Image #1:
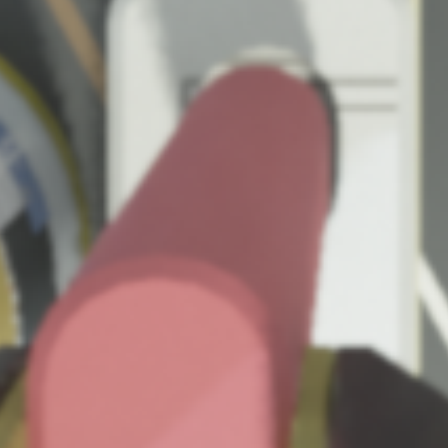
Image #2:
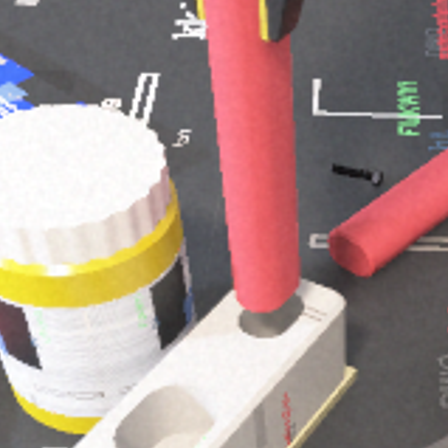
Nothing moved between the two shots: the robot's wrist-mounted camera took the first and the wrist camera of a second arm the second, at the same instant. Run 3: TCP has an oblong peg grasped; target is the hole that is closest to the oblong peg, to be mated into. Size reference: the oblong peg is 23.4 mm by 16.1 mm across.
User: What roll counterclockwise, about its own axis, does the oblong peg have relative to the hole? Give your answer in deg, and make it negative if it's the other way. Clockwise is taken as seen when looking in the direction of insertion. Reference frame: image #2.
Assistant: 0
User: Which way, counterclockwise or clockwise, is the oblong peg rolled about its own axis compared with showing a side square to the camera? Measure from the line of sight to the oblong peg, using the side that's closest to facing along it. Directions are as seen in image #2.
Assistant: Clockwise
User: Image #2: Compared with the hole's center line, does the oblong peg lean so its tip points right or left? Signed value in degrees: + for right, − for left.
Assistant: 0
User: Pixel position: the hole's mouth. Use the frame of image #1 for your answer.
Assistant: (266, 152)
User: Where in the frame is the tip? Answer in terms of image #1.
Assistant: (257, 166)
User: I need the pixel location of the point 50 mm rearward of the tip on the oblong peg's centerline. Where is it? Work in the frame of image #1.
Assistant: (223, 265)
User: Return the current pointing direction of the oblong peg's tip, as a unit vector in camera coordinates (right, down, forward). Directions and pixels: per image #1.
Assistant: [0.00, 0.00, 1.00]
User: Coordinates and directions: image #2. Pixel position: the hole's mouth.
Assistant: (271, 313)
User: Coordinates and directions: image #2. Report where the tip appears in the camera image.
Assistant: (268, 291)
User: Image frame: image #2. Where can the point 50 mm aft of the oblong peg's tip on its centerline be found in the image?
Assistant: (257, 142)
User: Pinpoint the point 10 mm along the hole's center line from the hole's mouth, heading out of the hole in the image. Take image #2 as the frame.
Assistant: (269, 287)
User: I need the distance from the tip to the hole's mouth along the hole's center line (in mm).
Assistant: 9 mm
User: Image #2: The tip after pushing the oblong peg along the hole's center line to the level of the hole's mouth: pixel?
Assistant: (269, 313)
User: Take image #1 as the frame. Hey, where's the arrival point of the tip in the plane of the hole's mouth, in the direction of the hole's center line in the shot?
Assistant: (262, 153)
